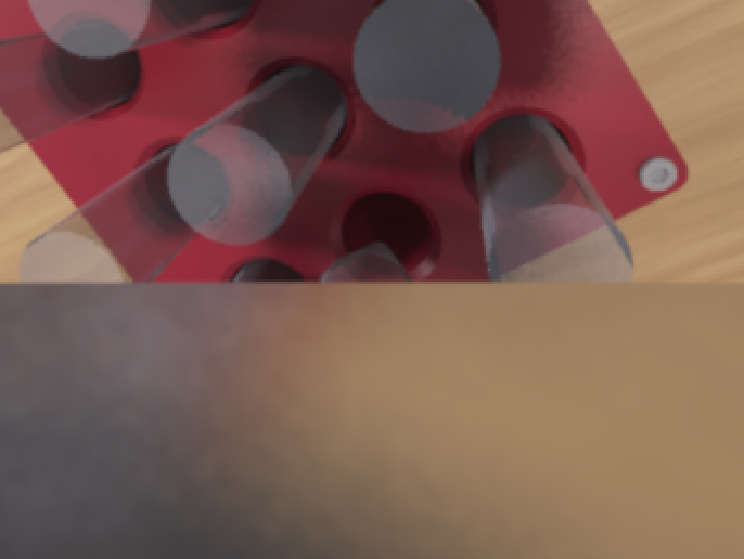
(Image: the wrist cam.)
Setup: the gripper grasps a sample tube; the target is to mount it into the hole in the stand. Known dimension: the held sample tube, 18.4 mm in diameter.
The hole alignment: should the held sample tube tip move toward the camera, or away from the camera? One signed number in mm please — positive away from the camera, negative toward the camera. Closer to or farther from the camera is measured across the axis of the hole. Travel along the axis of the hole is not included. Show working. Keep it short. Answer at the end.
Tip at (378, 252), hole at (385, 238)
Gap along the axis ≈ 5.1 mm
Pushed straight in, it lands at (381, 240)
Its miss has a component of 2.6 px away from the camera
Scale that way ≈ 4.18 px/mm
Offset = 2.6 / 4.18 = 0.6 mm
Final answer: -0.6
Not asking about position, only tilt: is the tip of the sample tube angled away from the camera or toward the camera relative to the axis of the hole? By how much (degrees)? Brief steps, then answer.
Tip at (378, 252)
10 mm back along its center line: (372, 279)
If it were straight, that would be at (372, 279)
The difference has a component of 0.1 px away from the camera
At about 4.65 px/mm, that's 0.1 / 4.65 = 0.0 mm
Its tail end leans asin(0.0 / 10) = 0° that way
Final answer: 0°
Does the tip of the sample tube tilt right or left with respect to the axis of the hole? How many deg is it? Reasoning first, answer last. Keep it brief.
Tip at (378, 252)
10 mm back along its center line: (372, 279)
If it were straight, that would be at (372, 279)
The difference has a component of 0.2 px right
At about 5.33 px/mm, that's 0.2 / 5.33 = 0.0 mm
Its tail end leans asin(0.0 / 10) = 0° that way
Final answer: 0°
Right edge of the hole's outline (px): (431, 250)
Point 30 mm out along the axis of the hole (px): (365, 328)
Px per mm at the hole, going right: 4.7
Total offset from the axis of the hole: 0.9 mm
